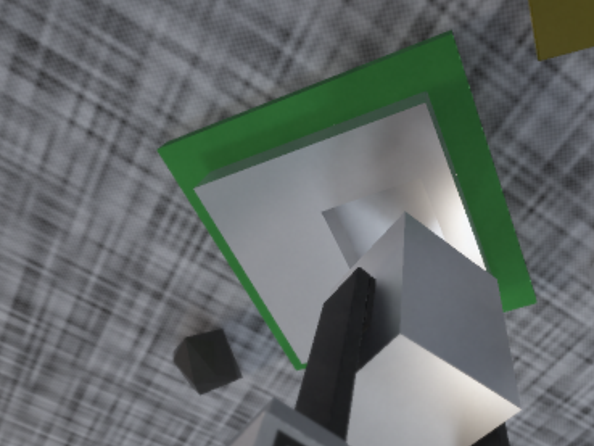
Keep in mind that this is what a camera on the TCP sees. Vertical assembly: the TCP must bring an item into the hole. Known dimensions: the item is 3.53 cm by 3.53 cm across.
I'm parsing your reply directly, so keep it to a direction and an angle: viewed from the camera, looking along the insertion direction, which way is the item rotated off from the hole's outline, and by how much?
counterclockwise 29°
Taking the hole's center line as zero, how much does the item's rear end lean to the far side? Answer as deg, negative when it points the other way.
4
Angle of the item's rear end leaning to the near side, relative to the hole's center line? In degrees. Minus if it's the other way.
-4
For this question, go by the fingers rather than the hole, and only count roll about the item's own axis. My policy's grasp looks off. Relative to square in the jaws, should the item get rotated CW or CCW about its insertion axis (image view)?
CW
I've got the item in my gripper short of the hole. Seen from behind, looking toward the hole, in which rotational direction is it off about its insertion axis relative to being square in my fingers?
Counter-clockwise
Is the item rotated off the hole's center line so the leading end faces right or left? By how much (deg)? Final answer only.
3° left
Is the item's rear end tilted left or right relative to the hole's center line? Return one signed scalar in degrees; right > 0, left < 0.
3
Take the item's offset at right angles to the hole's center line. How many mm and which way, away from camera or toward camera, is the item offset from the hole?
1.9 mm toward the camera.
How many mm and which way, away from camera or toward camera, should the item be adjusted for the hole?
1.9 mm away from the camera.
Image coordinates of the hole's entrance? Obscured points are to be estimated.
(390, 240)
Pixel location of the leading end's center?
(413, 284)
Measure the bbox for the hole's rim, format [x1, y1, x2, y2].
[320, 177, 455, 296]
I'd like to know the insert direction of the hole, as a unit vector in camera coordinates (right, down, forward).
[0.02, -0.53, 0.85]
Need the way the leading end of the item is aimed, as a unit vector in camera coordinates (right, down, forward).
[-0.01, -0.60, 0.80]
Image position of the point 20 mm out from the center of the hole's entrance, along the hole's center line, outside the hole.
(385, 270)
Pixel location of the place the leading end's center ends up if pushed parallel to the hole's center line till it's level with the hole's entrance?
(417, 239)
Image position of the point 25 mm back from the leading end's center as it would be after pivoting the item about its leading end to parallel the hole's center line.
(409, 335)
